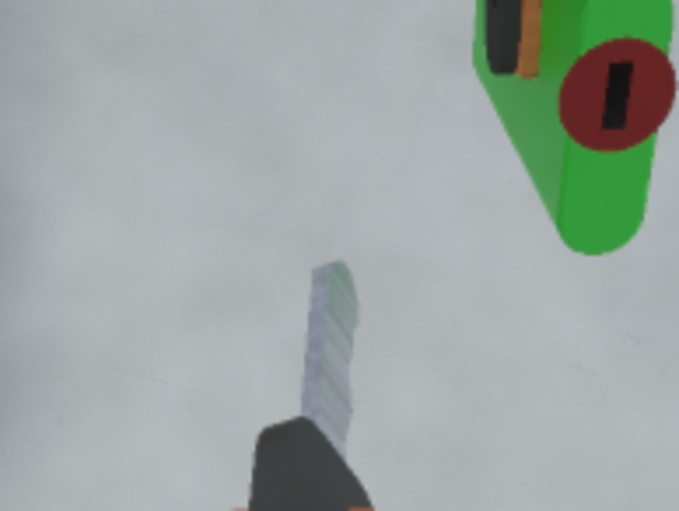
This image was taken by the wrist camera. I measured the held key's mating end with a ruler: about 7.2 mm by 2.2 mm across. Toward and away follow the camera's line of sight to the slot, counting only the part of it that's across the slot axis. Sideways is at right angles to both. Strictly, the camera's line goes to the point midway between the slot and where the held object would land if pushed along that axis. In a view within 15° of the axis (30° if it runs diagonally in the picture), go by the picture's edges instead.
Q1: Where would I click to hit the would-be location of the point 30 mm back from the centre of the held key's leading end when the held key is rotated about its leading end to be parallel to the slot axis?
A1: [372, 427]
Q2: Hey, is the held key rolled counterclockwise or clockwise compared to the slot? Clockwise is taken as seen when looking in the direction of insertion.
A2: counterclockwise
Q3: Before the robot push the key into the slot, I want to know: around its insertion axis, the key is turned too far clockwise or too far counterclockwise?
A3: Too far counterclockwise
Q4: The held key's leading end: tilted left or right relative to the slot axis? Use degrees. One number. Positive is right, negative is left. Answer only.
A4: 13
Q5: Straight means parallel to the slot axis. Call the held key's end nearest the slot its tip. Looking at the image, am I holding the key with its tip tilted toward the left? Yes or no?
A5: No
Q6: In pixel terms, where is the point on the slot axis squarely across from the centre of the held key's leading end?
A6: [645, 136]
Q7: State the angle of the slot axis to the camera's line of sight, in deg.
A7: 27°
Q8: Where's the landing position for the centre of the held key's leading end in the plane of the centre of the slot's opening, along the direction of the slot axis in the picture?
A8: [328, 224]
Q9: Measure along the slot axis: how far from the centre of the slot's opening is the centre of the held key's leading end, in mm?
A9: 11.0 mm
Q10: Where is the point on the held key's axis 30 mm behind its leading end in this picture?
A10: [324, 481]
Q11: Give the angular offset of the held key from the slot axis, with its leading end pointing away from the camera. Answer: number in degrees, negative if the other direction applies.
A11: -8
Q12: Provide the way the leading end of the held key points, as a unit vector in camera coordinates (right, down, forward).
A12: [0.07, -0.75, 0.66]
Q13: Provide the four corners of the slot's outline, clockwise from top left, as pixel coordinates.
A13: [609, 62], [634, 61], [624, 129], [600, 130]
